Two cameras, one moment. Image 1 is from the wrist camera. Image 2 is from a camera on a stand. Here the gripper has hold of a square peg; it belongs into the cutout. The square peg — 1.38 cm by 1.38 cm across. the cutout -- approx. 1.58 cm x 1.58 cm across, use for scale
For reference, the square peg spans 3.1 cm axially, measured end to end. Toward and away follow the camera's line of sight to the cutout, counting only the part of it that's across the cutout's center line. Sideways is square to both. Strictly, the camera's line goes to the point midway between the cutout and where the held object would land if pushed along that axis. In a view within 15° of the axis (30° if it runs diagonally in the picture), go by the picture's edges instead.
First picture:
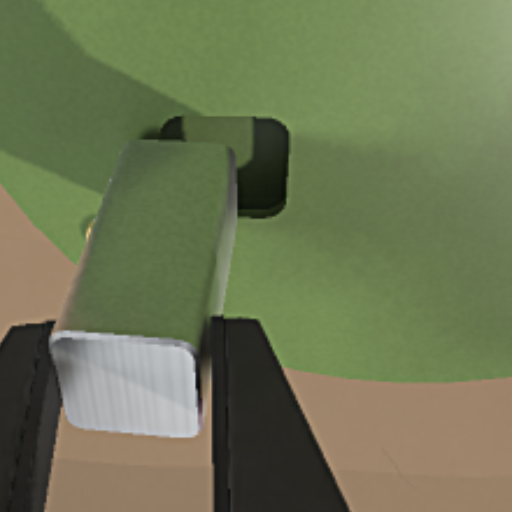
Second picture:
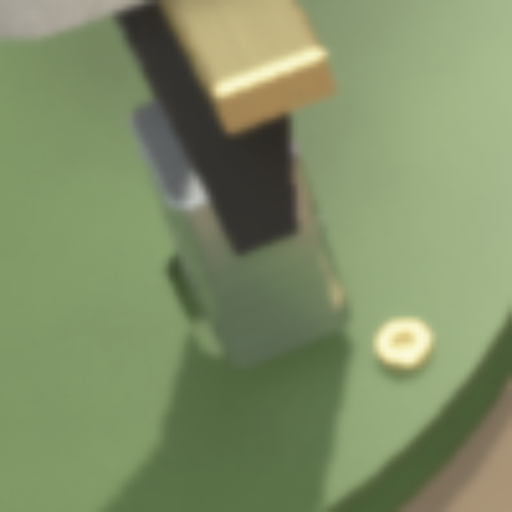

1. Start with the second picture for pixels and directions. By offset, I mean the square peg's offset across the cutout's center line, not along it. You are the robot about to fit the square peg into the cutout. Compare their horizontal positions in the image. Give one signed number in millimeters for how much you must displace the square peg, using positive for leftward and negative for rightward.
+1.0 mm
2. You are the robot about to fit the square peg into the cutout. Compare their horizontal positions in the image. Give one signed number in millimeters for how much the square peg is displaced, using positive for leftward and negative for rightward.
-1.0 mm
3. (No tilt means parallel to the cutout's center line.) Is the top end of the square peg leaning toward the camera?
Yes
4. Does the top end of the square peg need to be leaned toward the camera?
No
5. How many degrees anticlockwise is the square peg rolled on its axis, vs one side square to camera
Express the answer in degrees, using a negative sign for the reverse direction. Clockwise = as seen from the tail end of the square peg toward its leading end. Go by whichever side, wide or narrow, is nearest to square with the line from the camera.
6
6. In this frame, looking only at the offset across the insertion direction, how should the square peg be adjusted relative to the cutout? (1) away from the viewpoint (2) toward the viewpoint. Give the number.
1
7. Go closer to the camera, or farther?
Farther.
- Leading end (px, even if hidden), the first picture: [181, 185]
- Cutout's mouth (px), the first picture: [224, 169]
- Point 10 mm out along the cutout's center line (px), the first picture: [221, 221]
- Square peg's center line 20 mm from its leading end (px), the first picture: [150, 302]
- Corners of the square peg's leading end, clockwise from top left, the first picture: [124, 139], [232, 144], [234, 229], [133, 223]
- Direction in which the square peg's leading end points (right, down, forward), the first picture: [0.13, -0.58, 0.80]
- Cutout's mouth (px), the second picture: [255, 283]
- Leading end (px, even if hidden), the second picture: [271, 300]
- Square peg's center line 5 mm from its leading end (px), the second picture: [262, 275]
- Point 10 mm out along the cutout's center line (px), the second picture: [235, 225]
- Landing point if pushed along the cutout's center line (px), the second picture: [277, 316]
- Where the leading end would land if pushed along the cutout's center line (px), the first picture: [182, 172]
